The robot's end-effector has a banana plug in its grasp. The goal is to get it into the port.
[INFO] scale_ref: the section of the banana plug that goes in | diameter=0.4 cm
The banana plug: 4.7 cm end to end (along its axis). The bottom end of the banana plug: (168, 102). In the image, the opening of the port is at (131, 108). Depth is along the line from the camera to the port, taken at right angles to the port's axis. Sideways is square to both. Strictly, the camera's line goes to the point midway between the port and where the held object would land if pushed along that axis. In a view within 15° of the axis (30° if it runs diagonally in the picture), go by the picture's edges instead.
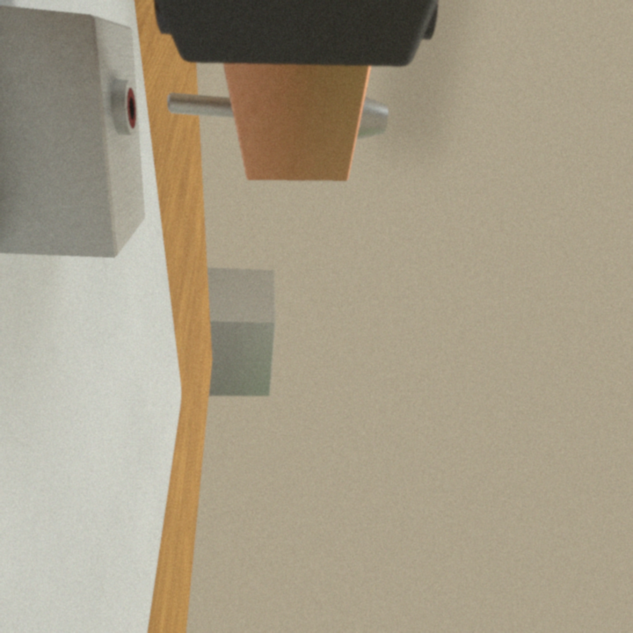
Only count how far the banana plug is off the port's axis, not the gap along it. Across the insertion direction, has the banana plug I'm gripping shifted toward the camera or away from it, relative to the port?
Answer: It has shifted toward the camera.
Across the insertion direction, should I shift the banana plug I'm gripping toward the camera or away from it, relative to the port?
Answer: I should shift it away from the camera.
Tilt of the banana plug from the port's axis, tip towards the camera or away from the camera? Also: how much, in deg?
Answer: towards, 1°
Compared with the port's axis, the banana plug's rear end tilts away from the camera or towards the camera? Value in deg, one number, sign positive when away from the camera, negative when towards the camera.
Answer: 1
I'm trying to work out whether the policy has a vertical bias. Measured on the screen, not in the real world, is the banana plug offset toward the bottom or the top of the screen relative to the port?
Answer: Top
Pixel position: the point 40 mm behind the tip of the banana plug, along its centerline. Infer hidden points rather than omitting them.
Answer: (355, 117)
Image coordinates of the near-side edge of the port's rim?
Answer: (129, 108)
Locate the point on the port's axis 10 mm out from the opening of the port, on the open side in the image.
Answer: (180, 112)
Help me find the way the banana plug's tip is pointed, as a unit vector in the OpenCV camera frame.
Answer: [-0.99, -0.02, -0.14]
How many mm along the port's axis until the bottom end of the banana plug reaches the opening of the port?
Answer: 8 mm
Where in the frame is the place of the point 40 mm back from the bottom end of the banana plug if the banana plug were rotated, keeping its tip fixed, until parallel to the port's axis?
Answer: (355, 117)
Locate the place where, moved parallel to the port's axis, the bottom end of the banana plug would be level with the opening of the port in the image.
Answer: (129, 99)
